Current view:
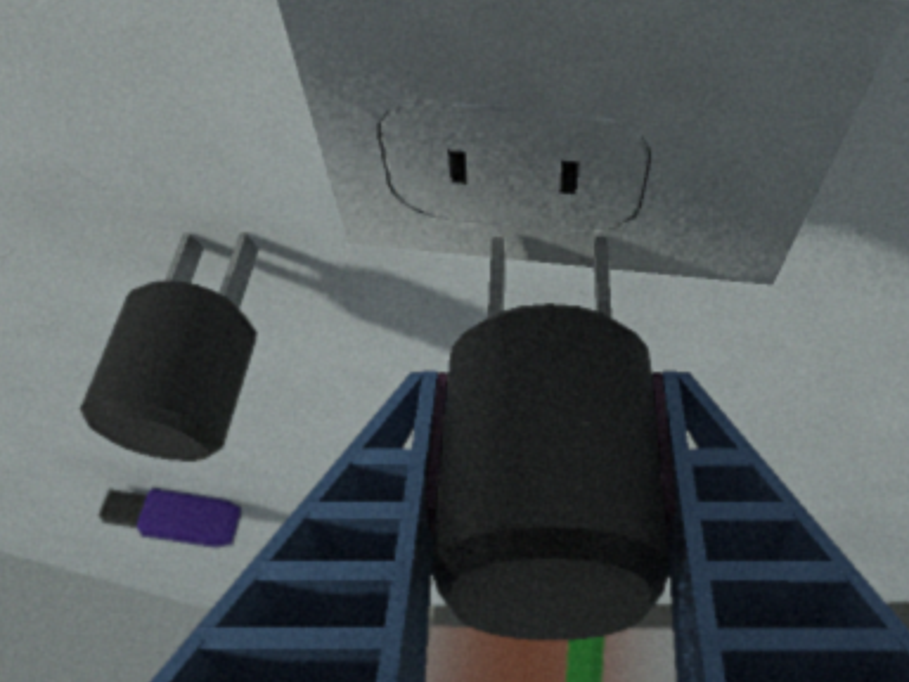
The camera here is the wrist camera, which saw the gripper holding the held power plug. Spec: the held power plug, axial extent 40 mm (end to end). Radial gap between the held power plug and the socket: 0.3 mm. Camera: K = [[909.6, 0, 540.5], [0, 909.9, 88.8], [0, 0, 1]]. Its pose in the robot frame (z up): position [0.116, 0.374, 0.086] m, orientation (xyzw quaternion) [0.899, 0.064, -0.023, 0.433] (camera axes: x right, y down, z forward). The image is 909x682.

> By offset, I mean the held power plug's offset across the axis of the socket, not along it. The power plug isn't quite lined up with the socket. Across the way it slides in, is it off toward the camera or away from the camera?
away

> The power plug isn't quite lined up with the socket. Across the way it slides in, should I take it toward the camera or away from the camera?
toward

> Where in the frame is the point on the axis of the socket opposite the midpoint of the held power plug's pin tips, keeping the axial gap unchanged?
[512, 181]

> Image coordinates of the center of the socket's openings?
[513, 172]

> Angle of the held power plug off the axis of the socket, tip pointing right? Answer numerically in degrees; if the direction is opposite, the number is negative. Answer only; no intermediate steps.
-5

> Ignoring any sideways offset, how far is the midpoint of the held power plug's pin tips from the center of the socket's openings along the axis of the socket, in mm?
1.1 mm

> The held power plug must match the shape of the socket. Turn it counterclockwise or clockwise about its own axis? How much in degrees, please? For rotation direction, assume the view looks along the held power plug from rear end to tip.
2 deg clockwise

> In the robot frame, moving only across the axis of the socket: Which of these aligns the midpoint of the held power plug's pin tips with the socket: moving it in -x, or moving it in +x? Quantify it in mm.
5.8 mm -x

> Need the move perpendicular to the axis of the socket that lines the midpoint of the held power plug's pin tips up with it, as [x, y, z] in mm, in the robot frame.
[-5.8, 14.8, 0.0]

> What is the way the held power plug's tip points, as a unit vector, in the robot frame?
[-0.08, -0.13, -0.99]

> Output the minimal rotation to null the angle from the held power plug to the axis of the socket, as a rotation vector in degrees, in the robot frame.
[8, -5, 0]

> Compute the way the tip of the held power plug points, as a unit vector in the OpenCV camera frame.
[0.00, -0.70, 0.72]

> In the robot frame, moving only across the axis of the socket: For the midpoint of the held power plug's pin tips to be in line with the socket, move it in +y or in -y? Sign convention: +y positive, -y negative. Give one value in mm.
14.8

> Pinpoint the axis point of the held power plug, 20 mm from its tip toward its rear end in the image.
[549, 400]

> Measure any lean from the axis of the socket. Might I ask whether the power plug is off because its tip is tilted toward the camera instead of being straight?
No

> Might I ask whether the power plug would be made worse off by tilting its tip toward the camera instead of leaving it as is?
No

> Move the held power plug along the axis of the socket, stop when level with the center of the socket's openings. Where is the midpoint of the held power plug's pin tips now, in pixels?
[550, 242]

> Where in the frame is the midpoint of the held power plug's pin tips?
[549, 250]

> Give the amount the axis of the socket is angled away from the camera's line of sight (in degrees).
57

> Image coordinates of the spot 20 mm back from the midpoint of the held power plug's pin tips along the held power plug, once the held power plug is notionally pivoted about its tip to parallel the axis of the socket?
[533, 408]

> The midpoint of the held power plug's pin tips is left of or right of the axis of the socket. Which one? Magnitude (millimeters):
5.4 mm right

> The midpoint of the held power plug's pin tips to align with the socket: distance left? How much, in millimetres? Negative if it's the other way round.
5.4
